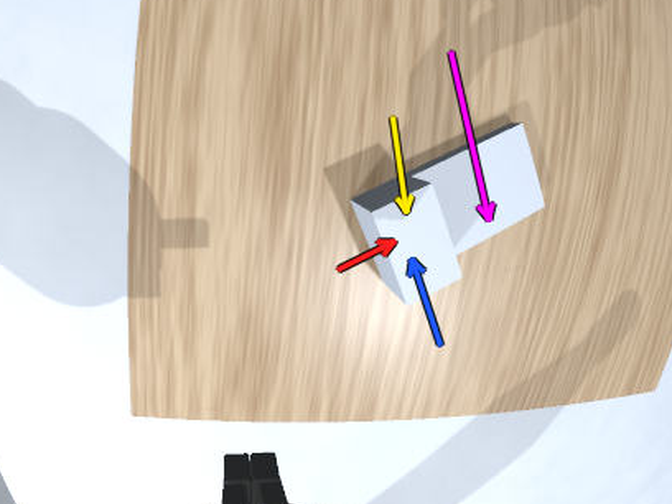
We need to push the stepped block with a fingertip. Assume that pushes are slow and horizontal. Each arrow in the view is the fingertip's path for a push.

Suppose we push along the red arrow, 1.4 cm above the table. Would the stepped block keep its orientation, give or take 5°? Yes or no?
Yes
